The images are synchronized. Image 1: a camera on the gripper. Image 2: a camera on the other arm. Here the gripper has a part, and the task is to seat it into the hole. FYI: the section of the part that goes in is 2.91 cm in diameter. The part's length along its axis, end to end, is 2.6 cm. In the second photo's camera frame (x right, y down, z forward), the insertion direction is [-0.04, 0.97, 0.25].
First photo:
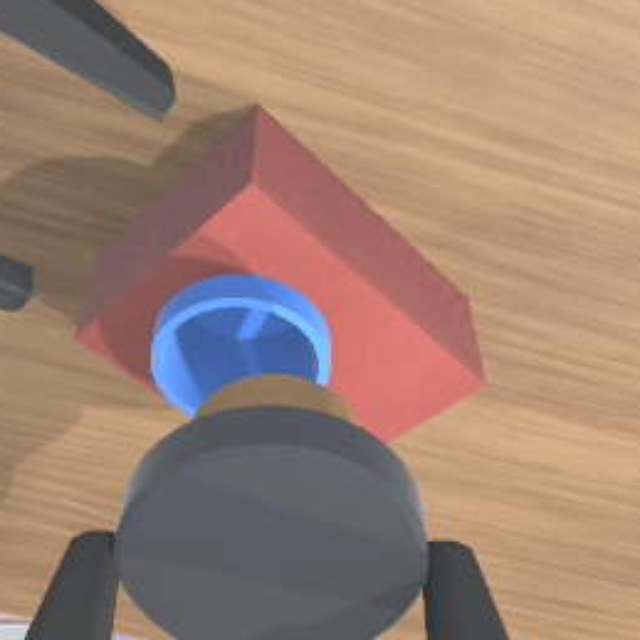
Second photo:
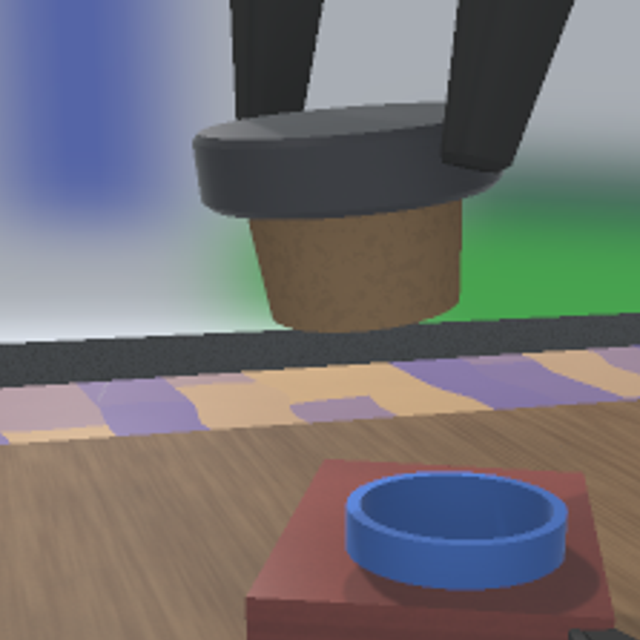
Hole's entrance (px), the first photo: (240, 367)
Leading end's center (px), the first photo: (275, 445)
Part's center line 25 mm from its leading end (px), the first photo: (270, 567)
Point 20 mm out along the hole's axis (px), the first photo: (234, 448)
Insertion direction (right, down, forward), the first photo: [0.03, -0.72, 0.70]
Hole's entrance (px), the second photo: (457, 504)
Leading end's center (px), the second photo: (366, 305)
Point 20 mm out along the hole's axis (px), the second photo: (462, 375)
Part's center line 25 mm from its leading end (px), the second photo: (346, 123)
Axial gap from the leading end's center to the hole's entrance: 30.3 mm
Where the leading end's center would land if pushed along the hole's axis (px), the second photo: (361, 507)
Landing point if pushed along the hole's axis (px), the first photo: (279, 316)

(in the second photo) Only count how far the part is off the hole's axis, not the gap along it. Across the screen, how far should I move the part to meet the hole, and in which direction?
14.2 mm to the right

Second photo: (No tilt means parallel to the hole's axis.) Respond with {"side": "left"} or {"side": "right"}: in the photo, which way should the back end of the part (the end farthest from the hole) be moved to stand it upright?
{"side": "right"}

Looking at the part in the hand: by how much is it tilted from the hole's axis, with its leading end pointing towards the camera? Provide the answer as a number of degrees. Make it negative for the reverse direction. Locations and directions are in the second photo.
-6

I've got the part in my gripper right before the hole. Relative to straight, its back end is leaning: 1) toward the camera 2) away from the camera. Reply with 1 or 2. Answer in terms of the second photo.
1

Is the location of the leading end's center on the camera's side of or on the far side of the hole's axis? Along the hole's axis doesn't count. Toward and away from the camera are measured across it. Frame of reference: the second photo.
Camera's side

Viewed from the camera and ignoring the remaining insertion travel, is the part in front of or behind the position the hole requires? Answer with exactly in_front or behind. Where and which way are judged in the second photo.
in_front
